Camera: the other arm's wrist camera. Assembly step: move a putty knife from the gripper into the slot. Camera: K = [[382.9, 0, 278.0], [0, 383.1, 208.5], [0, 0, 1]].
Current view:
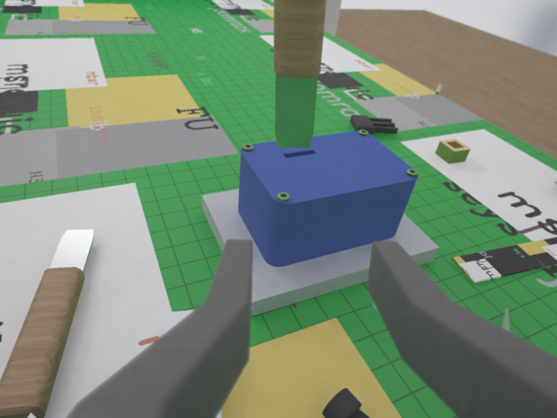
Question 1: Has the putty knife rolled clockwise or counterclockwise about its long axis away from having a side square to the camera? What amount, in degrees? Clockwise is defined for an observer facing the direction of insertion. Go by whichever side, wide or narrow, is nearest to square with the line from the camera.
counterclockwise, 2°
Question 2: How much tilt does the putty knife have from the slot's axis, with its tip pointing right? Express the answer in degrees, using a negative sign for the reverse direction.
5
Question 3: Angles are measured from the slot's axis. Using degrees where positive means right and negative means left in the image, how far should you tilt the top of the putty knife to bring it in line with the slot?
5°
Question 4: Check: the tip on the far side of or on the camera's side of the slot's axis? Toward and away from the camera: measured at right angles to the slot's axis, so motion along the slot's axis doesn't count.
camera's side
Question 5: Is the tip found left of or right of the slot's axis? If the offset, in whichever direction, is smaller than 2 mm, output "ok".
left
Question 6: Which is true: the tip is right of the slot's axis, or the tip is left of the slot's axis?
left
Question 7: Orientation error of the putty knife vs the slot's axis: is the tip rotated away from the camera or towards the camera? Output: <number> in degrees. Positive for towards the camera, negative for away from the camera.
-2
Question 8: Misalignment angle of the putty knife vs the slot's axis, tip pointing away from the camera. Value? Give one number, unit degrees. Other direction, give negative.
2
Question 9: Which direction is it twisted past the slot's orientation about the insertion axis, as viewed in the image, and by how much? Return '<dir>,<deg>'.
clockwise,25
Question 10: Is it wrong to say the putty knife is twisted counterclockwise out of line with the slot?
Yes
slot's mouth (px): (300, 153)
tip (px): (293, 147)
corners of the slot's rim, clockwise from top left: (283, 153), (313, 149), (316, 153), (286, 157)
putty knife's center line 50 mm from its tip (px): (298, 41)
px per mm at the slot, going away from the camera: 0.8
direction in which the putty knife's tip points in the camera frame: [-0.01, 0.77, 0.63]
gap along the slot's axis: 29 mm
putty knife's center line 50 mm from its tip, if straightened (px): (308, 42)
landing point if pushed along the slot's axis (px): (287, 193)
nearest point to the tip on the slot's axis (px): (306, 111)
